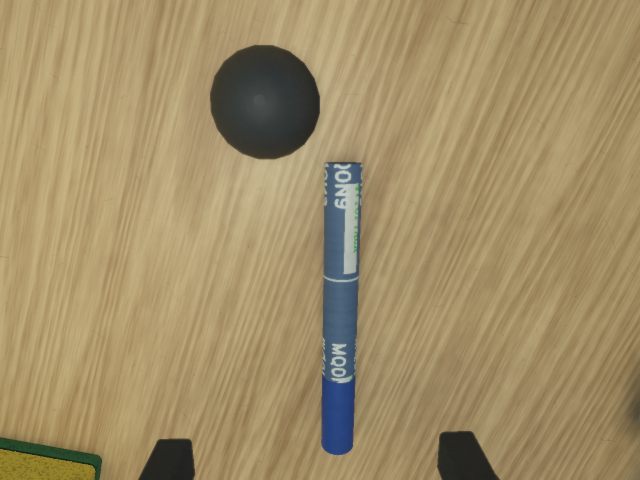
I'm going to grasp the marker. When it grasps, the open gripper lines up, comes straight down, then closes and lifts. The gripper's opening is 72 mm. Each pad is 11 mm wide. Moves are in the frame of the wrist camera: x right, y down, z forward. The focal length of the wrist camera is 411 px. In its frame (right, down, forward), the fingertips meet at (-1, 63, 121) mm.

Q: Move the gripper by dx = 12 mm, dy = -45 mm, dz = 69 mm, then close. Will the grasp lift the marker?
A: Yes.

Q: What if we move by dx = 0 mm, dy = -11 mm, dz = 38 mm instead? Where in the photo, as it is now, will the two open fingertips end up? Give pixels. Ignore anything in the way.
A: (223, 377) and (409, 372)

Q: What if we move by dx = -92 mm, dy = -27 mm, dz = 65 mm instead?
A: (34, 322) and (195, 319)

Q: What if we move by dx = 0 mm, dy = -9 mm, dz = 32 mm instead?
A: (220, 388) and (413, 383)
